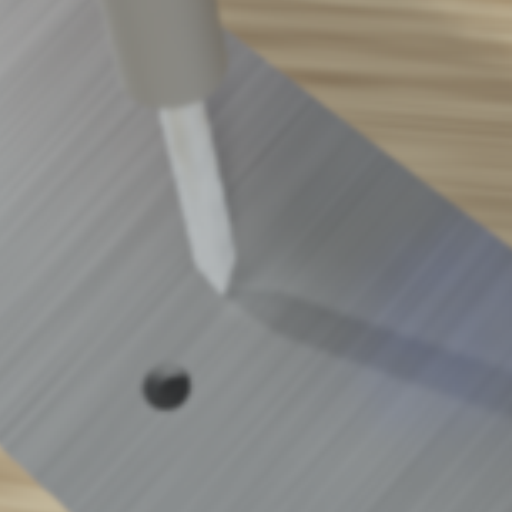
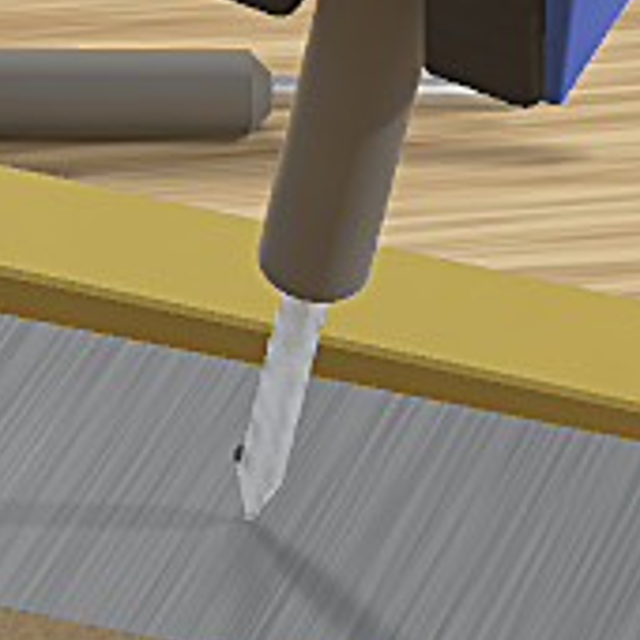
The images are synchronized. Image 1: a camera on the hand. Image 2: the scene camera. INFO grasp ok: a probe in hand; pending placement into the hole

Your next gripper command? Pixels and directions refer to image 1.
Swing the probe's tail end 3° left and 20° down in the image, pivoting on its leading end. Move the probe 5.1 mm left and 8.0 mm down in the image. Then slide it straight in.
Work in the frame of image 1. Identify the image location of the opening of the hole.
(166,386)
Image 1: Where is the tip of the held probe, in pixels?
(222,290)
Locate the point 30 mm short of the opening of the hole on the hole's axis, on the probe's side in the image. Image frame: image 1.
(77,299)
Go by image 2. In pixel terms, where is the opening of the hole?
(260,456)
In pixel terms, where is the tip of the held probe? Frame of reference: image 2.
(249,517)
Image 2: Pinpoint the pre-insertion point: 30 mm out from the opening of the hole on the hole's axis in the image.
(283,107)
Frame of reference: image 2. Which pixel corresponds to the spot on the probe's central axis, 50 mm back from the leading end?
(364,57)
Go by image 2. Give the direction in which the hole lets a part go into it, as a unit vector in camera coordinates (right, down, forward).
[-0.06, 0.85, 0.52]
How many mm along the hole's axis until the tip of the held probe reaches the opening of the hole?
0.2 mm
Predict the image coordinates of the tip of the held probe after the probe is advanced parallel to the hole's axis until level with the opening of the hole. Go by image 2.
(249,520)
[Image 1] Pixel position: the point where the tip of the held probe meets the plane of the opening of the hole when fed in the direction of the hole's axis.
(223,291)
